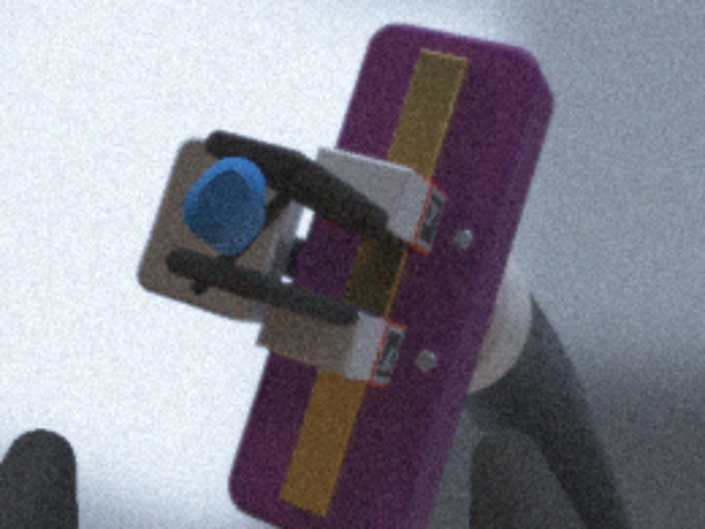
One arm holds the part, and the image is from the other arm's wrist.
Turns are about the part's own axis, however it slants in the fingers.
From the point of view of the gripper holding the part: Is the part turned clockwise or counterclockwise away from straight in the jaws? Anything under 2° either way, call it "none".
counterclockwise
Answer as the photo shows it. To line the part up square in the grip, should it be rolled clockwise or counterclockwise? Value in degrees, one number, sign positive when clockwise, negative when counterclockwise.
-26
